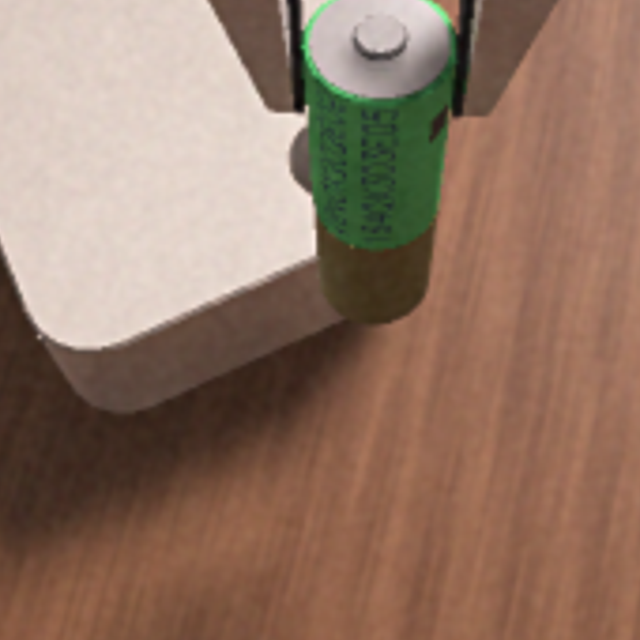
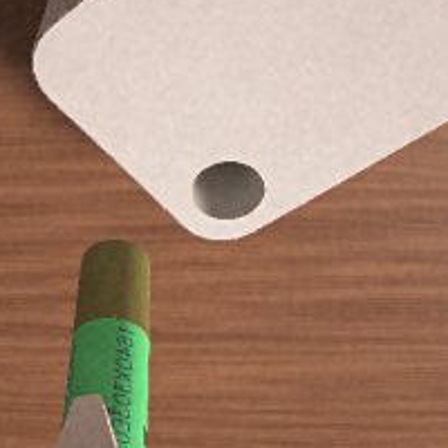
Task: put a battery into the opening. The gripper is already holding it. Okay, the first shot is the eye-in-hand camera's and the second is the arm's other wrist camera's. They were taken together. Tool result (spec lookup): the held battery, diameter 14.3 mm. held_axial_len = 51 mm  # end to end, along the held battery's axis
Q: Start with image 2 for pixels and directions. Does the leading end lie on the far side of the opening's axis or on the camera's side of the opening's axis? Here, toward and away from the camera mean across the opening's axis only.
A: Far side
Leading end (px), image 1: x=374, y=275
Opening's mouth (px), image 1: x=341, y=157
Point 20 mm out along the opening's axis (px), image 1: x=338, y=79
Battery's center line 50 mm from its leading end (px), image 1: x=380, y=41
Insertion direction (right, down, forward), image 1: [0.01, 0.24, 0.97]
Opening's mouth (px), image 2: x=228, y=191
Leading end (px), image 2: x=115, y=263
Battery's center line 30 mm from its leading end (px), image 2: x=107, y=380
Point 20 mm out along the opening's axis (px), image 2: x=235, y=257
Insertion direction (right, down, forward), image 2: [0.06, -0.72, 0.69]
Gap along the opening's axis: 11.4 mm
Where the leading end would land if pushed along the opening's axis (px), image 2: x=118, y=227
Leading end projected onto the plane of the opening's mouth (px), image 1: x=373, y=311
